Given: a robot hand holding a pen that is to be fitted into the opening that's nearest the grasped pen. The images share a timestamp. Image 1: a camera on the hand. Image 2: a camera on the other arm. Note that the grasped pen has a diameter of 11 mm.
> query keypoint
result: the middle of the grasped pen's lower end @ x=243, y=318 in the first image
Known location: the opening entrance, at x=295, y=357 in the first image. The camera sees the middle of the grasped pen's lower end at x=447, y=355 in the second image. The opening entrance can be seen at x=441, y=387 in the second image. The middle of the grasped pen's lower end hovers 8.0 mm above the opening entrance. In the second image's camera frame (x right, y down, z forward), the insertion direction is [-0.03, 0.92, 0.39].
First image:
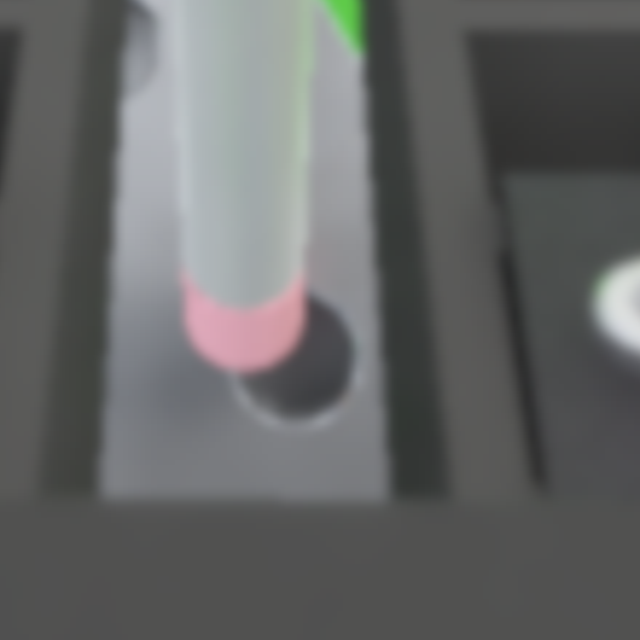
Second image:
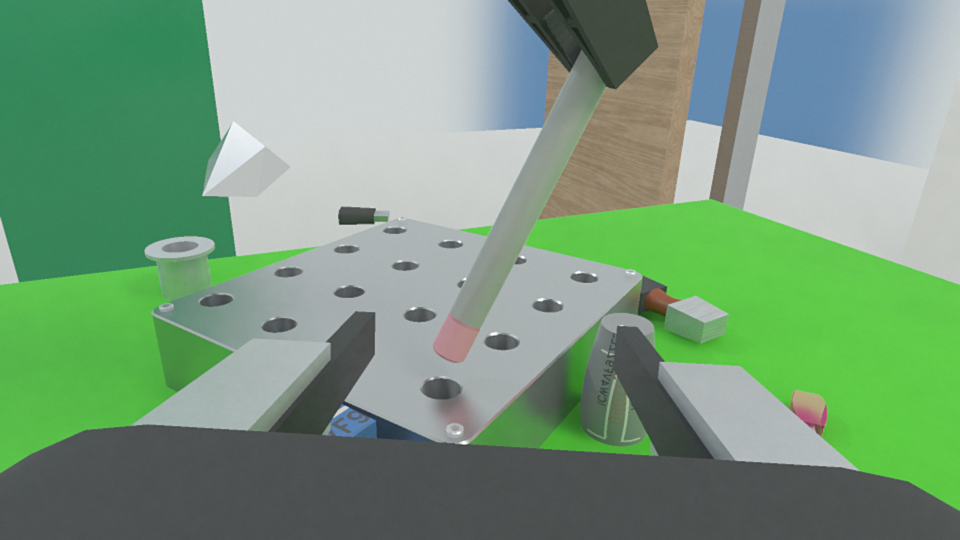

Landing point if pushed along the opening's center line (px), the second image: x=446, y=377
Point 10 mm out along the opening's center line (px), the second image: x=441, y=359
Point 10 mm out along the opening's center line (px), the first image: x=294, y=360
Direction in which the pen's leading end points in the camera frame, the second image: [-0.45, 0.87, 0.19]
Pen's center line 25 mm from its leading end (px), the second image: x=483, y=284
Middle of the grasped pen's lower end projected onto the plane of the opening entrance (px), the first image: x=246, y=317

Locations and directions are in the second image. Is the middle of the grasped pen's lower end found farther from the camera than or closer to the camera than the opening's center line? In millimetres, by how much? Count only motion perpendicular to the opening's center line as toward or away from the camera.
5.8 mm farther

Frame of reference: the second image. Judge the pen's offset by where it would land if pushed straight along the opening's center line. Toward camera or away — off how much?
5.8 mm away from the camera.

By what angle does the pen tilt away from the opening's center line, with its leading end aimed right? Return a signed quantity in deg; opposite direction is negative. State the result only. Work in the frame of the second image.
-25
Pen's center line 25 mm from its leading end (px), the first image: x=243, y=189

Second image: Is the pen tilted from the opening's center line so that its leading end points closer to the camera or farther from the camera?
Closer
